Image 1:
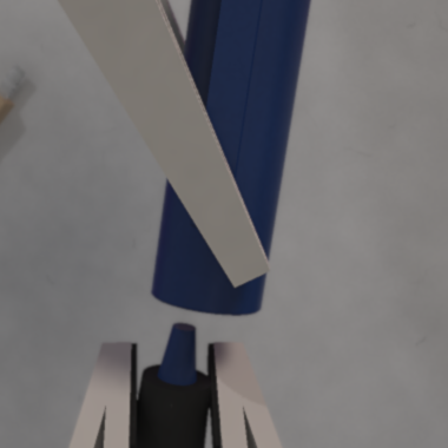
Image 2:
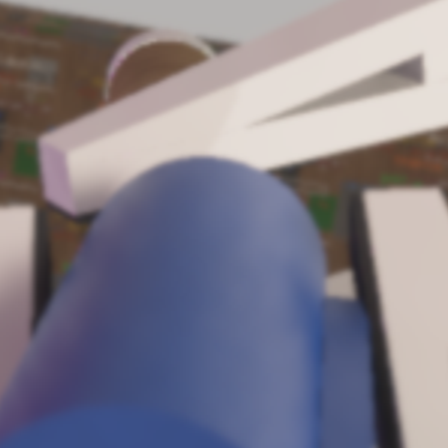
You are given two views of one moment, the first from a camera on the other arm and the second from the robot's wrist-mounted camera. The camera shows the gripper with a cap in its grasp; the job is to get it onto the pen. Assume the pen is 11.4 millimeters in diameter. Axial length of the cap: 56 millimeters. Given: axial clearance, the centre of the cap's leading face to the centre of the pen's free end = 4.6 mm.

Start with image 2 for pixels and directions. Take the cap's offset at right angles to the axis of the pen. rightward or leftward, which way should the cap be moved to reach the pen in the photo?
leftward

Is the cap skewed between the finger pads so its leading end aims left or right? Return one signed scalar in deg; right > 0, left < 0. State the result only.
5

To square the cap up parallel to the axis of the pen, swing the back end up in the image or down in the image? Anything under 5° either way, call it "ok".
ok

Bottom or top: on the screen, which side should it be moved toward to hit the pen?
bottom

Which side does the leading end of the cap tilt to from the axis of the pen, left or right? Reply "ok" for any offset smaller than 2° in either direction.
right
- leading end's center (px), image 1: (205, 301)
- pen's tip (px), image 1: (184, 326)
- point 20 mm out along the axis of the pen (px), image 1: (204, 189)
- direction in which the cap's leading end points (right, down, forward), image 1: [-0.13, 0.97, 0.19]
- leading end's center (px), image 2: (204, 272)
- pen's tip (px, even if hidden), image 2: (181, 293)
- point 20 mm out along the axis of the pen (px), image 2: (188, 375)
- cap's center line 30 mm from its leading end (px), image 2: (169, 407)
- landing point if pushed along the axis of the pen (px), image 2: (202, 257)
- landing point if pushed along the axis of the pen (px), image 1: (201, 332)
